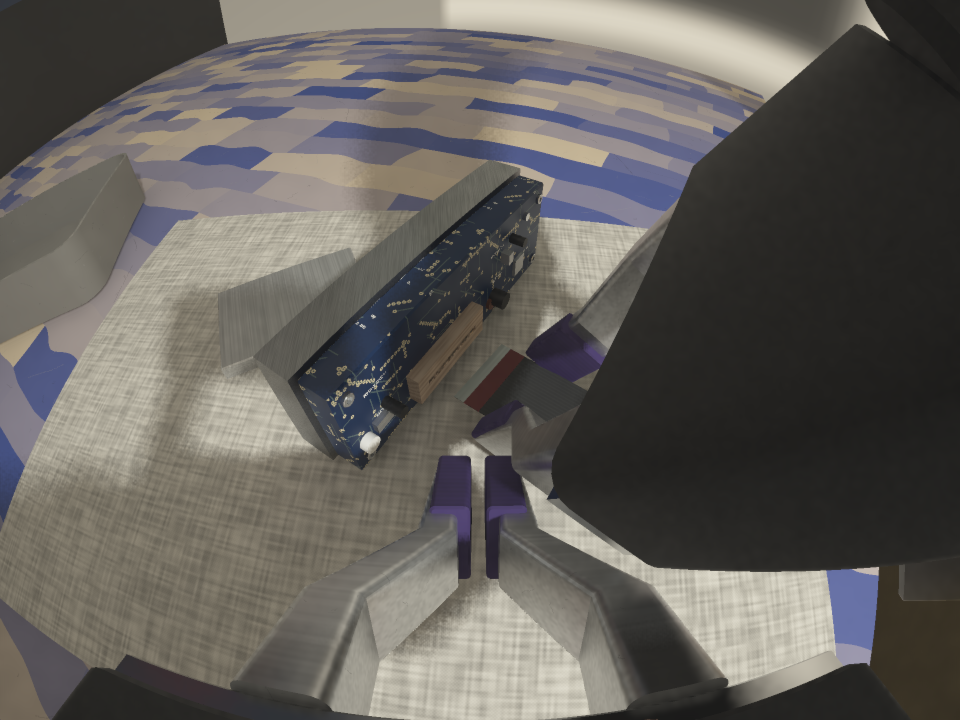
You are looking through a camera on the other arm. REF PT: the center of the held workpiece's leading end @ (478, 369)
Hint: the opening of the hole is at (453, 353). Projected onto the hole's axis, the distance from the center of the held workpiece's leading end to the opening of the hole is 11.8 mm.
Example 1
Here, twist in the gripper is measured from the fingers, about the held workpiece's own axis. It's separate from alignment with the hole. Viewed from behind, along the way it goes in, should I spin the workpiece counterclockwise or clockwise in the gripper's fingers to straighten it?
counterclockwise
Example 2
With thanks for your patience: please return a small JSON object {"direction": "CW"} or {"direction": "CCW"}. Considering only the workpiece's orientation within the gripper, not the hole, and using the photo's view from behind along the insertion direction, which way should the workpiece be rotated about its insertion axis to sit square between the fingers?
{"direction": "CCW"}
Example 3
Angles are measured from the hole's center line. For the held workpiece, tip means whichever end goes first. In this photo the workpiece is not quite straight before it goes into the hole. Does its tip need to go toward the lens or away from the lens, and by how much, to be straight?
Toward the lens, 2°
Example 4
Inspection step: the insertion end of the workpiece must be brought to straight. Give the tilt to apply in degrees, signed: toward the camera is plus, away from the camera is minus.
2°
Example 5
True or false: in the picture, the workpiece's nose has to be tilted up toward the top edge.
False
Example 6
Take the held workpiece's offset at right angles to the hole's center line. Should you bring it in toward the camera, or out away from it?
Out away from it
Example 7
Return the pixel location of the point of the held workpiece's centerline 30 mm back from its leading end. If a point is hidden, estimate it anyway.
(553, 411)
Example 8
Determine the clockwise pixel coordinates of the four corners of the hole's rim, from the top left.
(475, 325), (475, 328), (429, 383), (429, 381)
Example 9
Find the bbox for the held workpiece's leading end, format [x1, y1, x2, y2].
[455, 345, 500, 395]
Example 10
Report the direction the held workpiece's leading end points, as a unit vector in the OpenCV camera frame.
[-0.82, -0.46, 0.35]
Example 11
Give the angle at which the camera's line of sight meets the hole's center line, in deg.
69°
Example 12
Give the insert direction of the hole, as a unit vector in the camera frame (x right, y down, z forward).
[-0.86, -0.41, 0.31]
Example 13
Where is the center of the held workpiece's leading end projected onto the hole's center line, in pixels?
(481, 367)
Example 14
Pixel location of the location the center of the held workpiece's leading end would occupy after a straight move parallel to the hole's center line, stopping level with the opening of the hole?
(450, 355)
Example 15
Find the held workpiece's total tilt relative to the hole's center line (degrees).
4°
